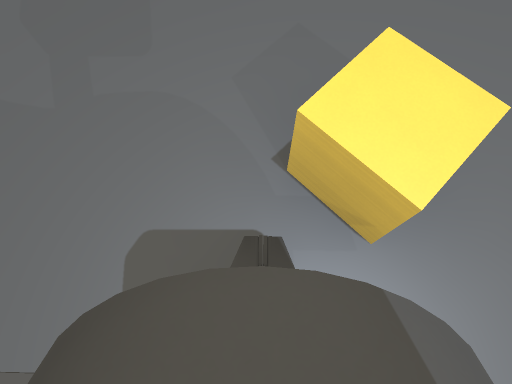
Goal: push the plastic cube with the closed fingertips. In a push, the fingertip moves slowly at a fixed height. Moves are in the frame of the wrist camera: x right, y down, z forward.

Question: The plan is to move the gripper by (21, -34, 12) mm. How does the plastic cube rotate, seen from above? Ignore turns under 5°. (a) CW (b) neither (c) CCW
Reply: a

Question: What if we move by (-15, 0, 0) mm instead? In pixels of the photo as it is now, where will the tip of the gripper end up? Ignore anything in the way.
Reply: (215, 242)

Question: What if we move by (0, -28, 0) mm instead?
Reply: (262, 152)
